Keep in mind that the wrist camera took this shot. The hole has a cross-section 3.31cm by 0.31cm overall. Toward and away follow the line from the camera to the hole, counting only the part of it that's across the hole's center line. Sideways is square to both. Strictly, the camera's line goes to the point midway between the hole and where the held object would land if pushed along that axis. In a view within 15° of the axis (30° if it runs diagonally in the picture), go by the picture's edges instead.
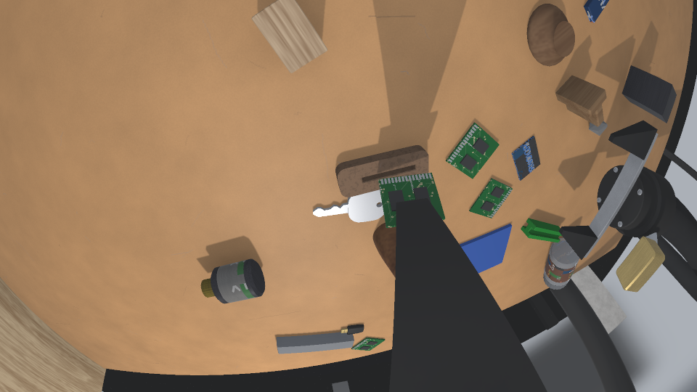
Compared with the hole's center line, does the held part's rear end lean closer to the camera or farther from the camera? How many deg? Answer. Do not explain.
14° farther

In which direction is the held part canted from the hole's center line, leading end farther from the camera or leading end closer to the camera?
Closer

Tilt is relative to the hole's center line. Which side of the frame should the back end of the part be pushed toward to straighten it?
Right
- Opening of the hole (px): (389, 173)
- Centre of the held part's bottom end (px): (405, 176)
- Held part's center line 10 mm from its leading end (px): (408, 190)
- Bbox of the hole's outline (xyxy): [362, 165, 415, 182]
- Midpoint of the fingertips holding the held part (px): (411, 210)
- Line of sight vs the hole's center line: 37°
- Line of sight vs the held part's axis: 54°
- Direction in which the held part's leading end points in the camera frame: [-0.08, -0.83, 0.55]
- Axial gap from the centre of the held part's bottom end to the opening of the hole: 6 mm
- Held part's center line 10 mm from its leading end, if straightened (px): (411, 185)
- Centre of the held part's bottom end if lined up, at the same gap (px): (393, 179)
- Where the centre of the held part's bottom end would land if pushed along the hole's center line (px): (401, 171)
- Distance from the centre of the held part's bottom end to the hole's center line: 7 mm
